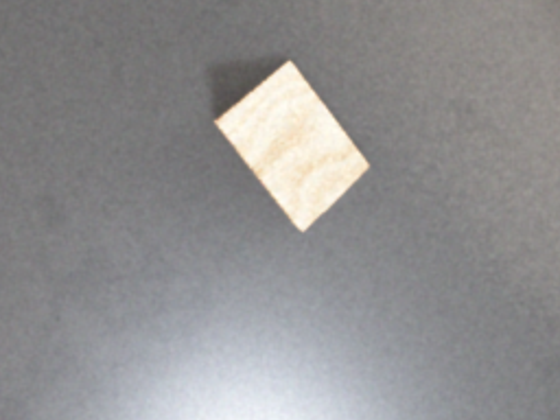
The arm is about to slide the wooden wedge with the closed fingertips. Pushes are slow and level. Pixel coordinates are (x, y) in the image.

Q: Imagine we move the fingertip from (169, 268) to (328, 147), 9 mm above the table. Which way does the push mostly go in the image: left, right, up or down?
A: right

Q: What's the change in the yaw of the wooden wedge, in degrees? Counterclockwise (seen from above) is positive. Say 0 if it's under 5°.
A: 59
